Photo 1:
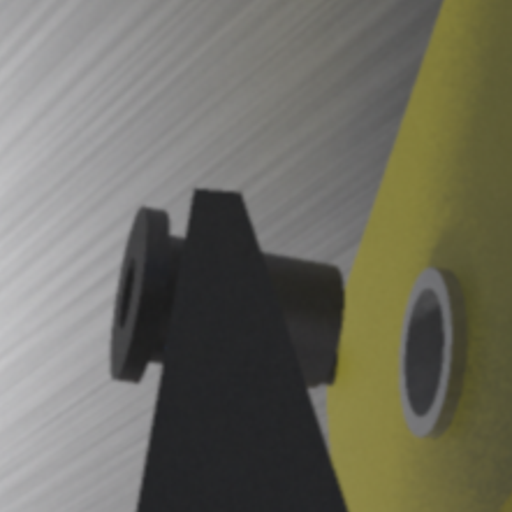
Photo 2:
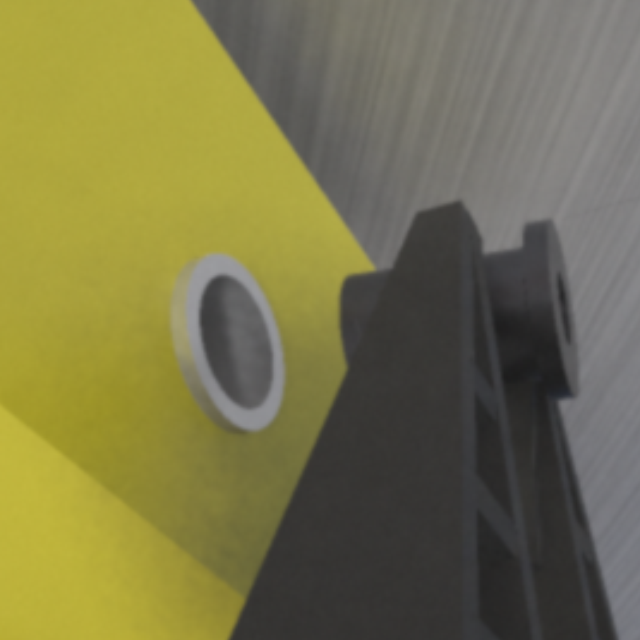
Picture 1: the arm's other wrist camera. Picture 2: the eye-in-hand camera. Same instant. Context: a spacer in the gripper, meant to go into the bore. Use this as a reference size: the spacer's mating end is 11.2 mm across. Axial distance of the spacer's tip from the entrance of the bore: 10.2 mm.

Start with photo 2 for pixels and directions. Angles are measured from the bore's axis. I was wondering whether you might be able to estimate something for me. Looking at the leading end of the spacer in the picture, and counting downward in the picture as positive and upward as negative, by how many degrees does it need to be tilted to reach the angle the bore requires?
+5°

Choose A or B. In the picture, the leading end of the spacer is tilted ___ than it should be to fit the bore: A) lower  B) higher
B

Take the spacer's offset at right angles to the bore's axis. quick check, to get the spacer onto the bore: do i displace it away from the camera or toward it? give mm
toward the camera, 2 mm

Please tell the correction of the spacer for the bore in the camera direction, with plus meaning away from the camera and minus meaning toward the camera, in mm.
-2 mm

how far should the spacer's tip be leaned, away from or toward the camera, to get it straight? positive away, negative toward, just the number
+6°

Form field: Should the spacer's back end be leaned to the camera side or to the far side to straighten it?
The back end should be leaned 6° to the camera side.
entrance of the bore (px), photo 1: (423, 352)
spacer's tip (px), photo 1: (322, 326)
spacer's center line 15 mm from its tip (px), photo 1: (158, 298)
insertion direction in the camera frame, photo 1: [0.99, 0.06, 0.11]
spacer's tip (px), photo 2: (360, 338)
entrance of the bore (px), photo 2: (238, 341)
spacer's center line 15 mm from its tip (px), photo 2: (531, 313)
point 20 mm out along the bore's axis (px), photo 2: (452, 288)
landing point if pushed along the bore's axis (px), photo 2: (256, 363)
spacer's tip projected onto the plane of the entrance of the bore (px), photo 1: (433, 334)

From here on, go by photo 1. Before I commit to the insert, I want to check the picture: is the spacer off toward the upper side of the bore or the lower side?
It's off toward the upper side in the picture.

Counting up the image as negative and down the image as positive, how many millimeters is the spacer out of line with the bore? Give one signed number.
-2 mm
